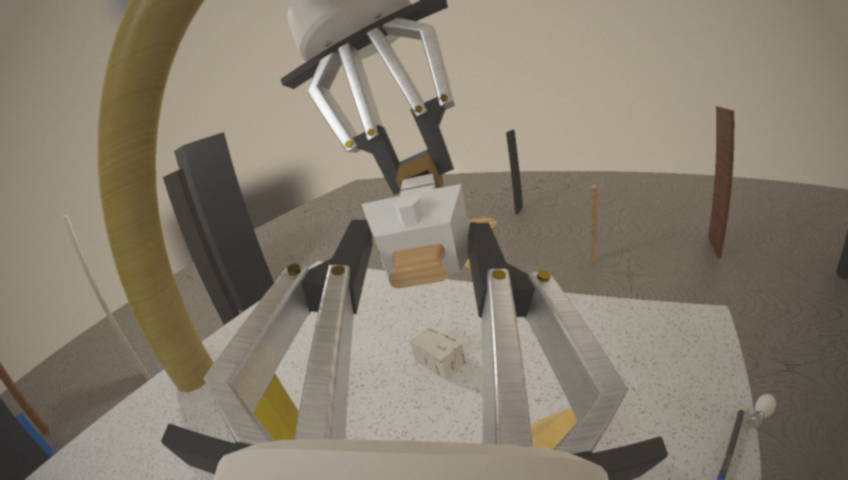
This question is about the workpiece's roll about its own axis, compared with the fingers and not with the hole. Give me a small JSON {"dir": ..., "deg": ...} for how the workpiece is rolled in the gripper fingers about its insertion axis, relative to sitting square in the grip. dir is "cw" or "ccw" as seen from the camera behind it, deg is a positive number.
{"dir": "ccw", "deg": 14}

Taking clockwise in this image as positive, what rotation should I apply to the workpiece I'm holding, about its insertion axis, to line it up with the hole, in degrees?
-13°
